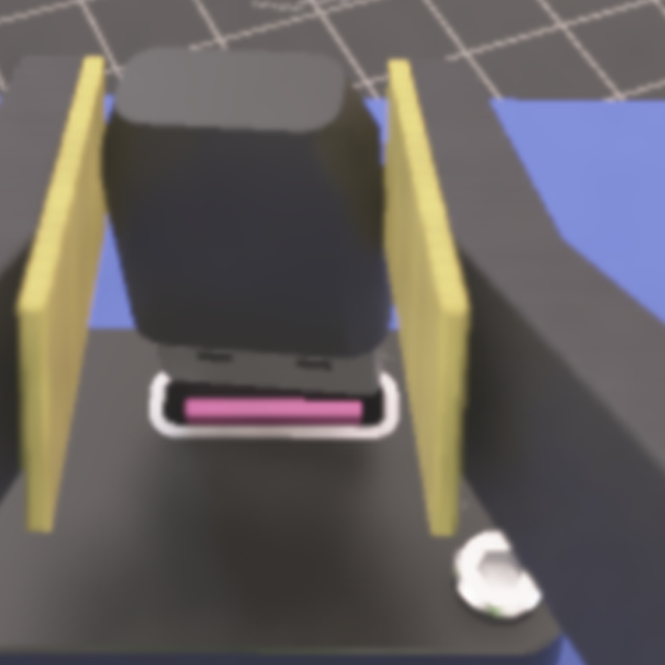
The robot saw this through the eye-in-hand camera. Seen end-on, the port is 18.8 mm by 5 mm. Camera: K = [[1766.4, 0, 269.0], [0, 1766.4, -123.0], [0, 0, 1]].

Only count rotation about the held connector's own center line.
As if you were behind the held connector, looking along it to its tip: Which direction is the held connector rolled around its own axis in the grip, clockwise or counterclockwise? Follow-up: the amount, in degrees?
9 deg clockwise
